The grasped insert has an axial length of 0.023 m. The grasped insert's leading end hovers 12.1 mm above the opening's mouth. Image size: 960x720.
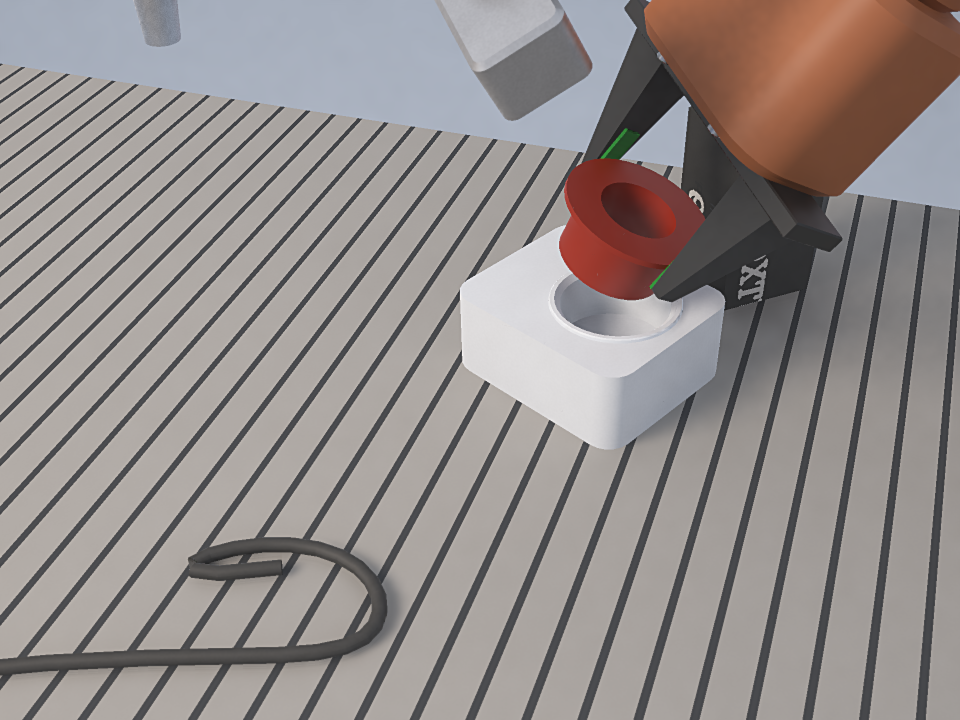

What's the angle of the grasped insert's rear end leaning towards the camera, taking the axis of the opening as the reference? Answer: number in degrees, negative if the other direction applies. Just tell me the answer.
5
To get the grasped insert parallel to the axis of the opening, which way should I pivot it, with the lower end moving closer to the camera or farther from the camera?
closer
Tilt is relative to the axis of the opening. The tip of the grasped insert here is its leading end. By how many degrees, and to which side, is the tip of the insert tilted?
21° to the left
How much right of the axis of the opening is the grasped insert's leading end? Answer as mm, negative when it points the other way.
-2.5
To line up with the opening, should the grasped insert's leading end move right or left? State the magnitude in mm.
right, 2.5 mm
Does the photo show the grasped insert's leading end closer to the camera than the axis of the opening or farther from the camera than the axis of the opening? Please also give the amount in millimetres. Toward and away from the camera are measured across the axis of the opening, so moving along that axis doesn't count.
farther, 5.4 mm
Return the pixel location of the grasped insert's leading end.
(610, 260)
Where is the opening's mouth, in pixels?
(615, 299)
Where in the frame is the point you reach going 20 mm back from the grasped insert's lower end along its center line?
(635, 216)
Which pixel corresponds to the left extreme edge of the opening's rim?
(560, 296)
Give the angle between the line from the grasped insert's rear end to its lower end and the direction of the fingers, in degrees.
16°
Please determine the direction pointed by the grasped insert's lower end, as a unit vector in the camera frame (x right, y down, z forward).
[-0.33, 0.65, 0.68]
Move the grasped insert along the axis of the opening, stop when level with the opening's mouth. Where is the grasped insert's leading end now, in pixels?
(608, 289)
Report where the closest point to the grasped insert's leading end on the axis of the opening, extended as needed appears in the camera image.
(617, 269)
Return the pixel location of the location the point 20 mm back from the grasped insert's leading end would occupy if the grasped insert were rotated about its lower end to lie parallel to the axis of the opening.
(613, 208)
